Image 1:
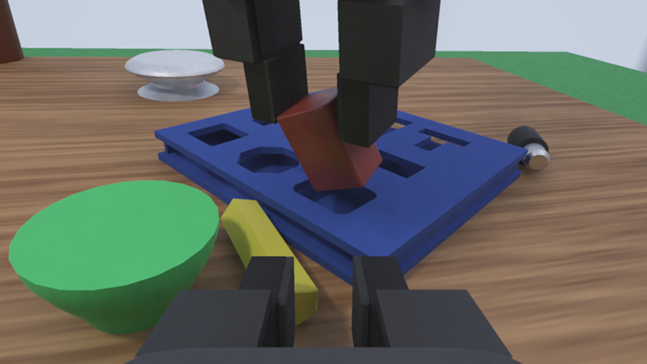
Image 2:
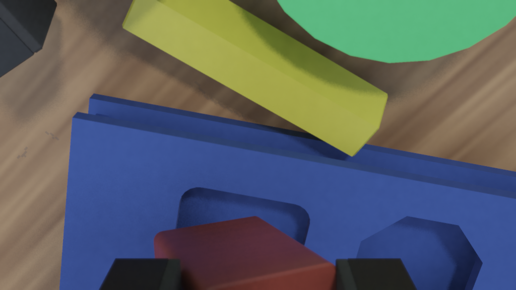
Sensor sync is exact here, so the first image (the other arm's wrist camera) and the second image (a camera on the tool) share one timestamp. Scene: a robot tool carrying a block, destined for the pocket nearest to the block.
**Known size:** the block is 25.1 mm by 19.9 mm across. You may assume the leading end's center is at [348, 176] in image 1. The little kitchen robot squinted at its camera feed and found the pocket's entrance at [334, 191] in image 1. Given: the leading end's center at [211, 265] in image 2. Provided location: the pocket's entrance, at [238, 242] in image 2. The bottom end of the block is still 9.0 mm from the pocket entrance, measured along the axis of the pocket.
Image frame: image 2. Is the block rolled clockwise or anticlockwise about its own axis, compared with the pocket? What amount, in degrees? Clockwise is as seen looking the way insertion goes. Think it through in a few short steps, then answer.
Across its leading end, its midline runs from [157, 275] to [260, 256]
Matched to the pocket, that would run from [158, 265] to [260, 265]
So it's rolled about 11° anticlockwise
Answer: 11° anticlockwise
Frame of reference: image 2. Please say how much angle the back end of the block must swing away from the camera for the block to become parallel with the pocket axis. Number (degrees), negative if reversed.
17
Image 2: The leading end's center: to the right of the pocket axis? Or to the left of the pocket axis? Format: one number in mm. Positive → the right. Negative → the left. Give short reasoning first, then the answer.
Leading end at [211, 265], pocket at [238, 242]
Gap along the axis ≈ 9.0 mm
Pushed straight in, it lands at [214, 244]
Its miss has a component of 23.6 px to the left
Scale that way ≈ 4.25 px/mm
Offset = 23.6 / 4.25 = 5.6 mm
Answer: -5.6
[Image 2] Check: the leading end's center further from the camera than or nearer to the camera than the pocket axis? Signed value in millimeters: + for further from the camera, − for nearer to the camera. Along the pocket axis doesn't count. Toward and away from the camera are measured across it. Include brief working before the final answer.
Image 2: leading end at [211, 265], pocket at [238, 242]
Image 1: leading end at [348, 176], pocket at [334, 191]
Let g be the gap along the axis, d the offset away from image 2's camera, and s the offset to the right in image 2
s ≈ -5.5 mm
In image 2 it looks 5.7 mm out along the axis: 0.53 g + 0.85 d + 0.03 s = 5.7
In image 1 it looks 6.7 mm out along the axis: 0.87 g + 0.39 d + 0.3 s = 6.7
Solving: g = 9.0 mm, d = 1.3 mm
Answer: 1.3
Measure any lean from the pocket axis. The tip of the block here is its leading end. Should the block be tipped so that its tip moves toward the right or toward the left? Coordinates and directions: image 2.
Its tip should move toward the right.
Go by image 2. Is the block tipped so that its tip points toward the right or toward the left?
Its tip points toward the left.
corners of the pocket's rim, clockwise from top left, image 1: [288, 188], [328, 170], [381, 194], [342, 217]
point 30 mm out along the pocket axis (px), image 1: [339, 124]
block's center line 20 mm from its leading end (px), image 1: [328, 133]
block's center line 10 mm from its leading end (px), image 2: [226, 281]
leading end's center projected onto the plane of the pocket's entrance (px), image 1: [346, 195]
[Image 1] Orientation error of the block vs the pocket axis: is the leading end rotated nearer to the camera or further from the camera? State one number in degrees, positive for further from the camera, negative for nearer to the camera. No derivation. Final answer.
0
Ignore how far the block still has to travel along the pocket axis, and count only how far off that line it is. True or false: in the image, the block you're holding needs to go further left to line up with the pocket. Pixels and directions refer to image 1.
True
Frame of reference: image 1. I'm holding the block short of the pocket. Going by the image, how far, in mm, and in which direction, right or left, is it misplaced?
5.3 mm, right
